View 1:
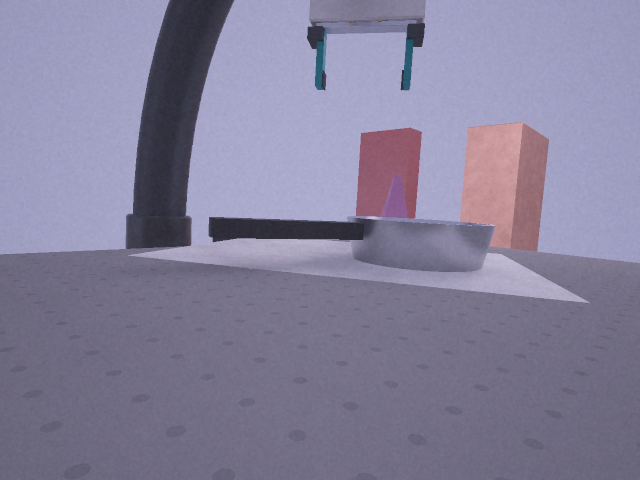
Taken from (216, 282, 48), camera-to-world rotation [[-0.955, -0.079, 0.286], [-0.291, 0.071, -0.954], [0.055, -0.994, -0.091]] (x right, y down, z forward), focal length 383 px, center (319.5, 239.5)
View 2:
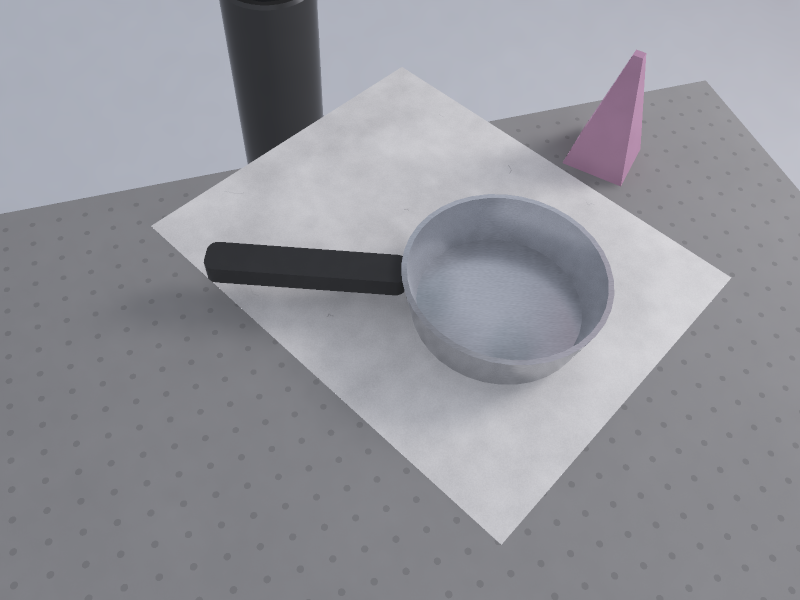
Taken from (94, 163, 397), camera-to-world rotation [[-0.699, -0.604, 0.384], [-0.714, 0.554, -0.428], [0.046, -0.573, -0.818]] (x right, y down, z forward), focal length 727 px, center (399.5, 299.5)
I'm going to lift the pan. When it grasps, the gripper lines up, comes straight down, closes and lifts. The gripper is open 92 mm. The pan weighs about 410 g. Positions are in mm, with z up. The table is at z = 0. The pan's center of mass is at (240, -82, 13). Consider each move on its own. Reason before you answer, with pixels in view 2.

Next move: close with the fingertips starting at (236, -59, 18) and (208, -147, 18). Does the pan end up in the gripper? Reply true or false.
Open fingertips: (466, 313) and (585, 265)
Their height above the table: 18 mm
Way in: a finger hits the pan at (588, 237).
Answer: false

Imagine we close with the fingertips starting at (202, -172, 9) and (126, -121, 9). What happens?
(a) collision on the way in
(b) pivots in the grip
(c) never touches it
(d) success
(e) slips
Open fingertips: (611, 259) and (662, 374)
Their height above the table: 9 mm
Way in: clear.
Between the pads: nothing. They close 11 mm to the side of it.
Answer: c
